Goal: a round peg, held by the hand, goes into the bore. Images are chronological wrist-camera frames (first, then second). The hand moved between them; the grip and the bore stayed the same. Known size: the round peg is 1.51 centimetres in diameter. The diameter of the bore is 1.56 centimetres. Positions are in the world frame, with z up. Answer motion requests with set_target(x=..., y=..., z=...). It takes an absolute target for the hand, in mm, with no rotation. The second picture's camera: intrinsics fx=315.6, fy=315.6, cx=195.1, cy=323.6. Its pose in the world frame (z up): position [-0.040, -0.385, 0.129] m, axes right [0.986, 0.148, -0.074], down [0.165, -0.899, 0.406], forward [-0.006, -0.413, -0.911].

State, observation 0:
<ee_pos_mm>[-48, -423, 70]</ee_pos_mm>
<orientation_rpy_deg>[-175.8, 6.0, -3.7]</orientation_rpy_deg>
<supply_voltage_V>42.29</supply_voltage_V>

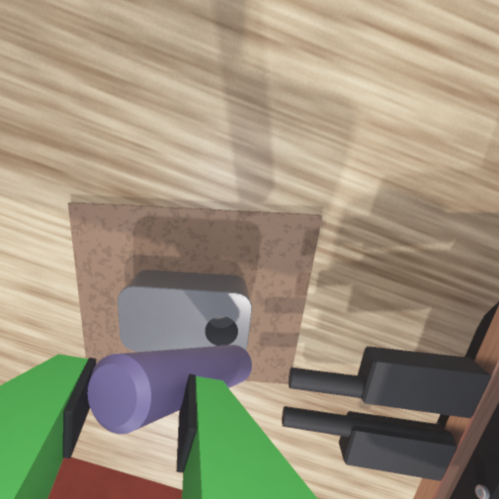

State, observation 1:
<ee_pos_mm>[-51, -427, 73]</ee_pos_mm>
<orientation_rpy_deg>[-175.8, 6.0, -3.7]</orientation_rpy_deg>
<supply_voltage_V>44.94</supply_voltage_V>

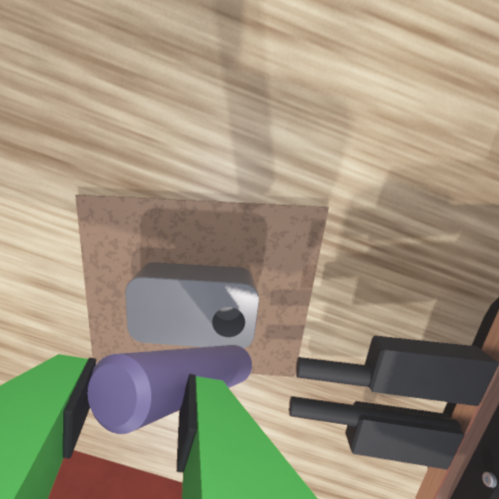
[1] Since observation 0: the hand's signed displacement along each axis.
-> [-3, -4, 3]
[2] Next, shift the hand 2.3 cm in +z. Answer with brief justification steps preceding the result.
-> Now at [-51, -427, 73]
Move by [0, 0, 23]
x: -51 + 0 = -51
y: -427 + 0 = -427
z: 73 + 23 = 96
=> set_target(x=-51, y=-427, z=96)
